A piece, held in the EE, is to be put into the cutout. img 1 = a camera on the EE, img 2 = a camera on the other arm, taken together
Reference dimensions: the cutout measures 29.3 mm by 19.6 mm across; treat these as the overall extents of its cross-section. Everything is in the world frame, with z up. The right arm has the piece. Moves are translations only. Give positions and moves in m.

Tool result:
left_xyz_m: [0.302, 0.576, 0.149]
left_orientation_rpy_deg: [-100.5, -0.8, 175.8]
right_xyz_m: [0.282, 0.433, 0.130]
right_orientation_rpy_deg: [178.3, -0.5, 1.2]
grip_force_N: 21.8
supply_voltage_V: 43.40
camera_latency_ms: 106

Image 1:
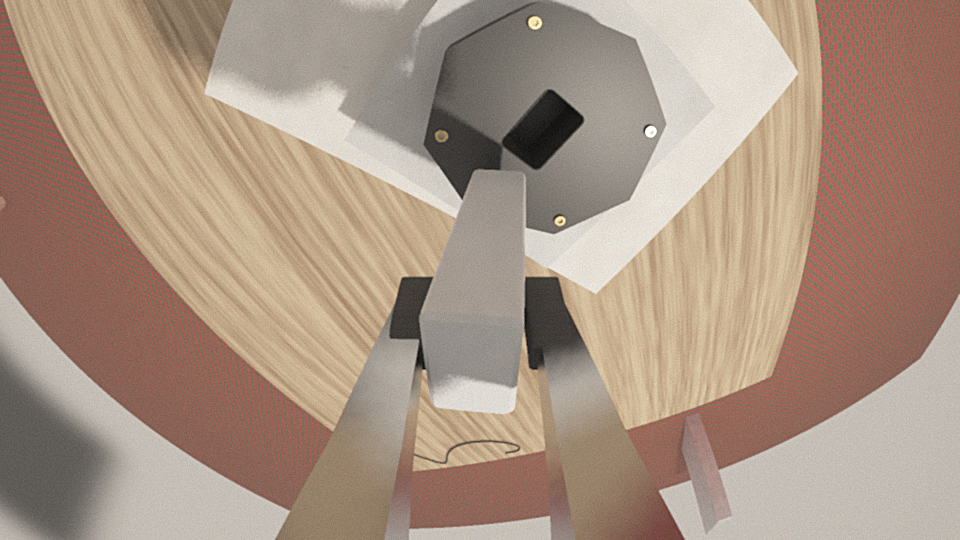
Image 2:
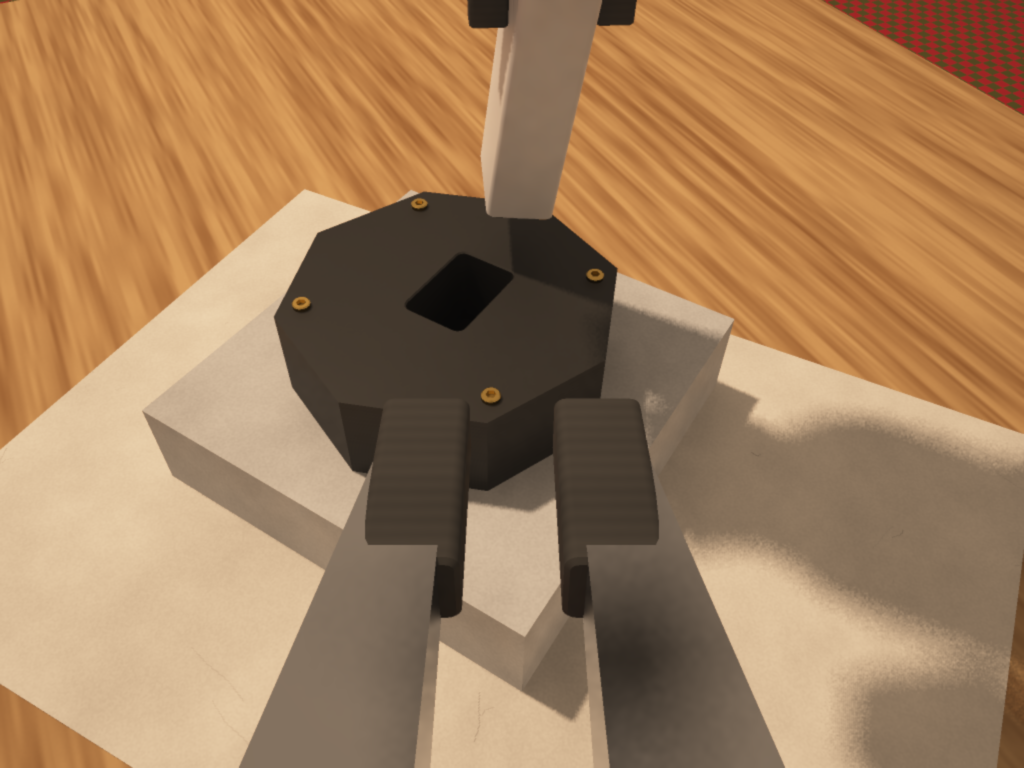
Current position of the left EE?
[0.302, 0.576, 0.149]
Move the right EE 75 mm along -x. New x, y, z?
[0.207, 0.433, 0.130]
